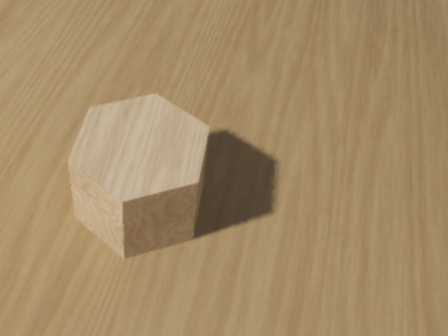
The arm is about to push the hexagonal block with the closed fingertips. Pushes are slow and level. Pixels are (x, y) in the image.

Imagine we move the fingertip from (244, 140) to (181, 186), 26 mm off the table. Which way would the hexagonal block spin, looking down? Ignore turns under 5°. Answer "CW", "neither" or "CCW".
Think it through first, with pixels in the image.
In the image, it goes mostly left.
The center of mass is at (140, 173). Projected to the push's height, it's at (140, 151).
The push's line passes below the center of mass.
Pushing left, below the center of mass, turns it clockwise.
Answer: CW
